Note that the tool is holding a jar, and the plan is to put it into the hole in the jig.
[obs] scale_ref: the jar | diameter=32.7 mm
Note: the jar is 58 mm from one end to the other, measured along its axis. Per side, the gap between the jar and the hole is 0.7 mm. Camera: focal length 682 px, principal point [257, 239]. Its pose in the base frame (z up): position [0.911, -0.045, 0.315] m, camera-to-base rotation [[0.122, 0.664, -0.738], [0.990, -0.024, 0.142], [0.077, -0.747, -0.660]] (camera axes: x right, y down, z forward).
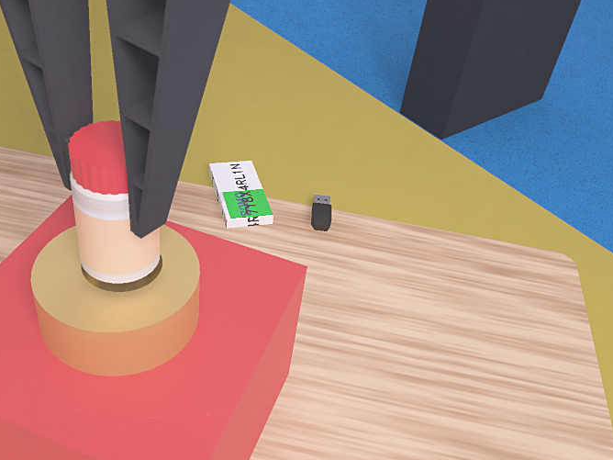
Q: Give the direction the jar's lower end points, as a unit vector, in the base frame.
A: [0.00, 0.00, -1.00]

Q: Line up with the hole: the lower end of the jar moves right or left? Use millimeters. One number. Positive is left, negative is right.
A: 0

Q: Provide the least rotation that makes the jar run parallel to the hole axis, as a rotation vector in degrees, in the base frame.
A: [0, 0, 0]

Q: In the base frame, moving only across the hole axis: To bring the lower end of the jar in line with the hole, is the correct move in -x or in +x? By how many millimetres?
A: 0 mm

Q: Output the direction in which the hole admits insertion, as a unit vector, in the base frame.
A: [0.00, 0.00, -1.00]

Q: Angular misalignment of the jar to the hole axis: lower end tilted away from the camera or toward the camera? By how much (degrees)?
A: 0°

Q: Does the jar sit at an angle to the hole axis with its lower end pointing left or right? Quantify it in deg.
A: 0°

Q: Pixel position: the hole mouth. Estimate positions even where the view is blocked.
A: [122, 263]

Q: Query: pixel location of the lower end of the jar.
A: [120, 259]

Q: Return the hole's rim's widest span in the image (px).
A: 81 px

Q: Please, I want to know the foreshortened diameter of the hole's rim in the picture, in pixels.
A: 55 px

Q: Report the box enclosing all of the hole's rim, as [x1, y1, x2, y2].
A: [81, 236, 162, 291]

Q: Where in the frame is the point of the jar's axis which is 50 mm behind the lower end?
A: [113, 161]

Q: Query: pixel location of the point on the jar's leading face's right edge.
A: [155, 256]

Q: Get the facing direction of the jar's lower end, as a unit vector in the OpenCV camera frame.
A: [-0.08, 0.75, 0.66]

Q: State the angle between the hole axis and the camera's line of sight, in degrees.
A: 47°

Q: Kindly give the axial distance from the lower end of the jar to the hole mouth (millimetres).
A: 3 mm

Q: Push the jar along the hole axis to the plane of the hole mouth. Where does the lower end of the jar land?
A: [121, 263]

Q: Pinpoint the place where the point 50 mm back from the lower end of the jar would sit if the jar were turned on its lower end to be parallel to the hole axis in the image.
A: [113, 161]
